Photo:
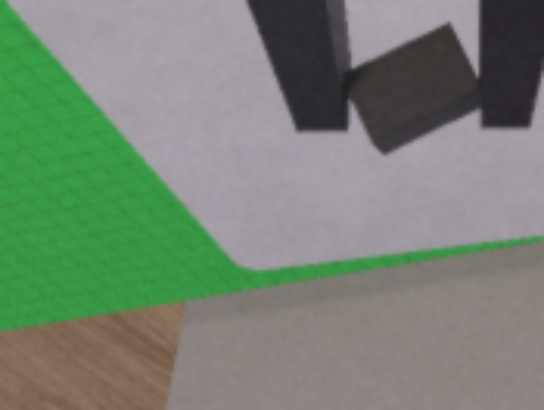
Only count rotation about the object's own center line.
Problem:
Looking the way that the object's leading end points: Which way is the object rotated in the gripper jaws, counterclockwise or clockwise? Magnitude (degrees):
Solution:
Counterclockwise, 25°
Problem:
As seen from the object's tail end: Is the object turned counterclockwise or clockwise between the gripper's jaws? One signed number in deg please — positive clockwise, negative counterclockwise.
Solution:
-25
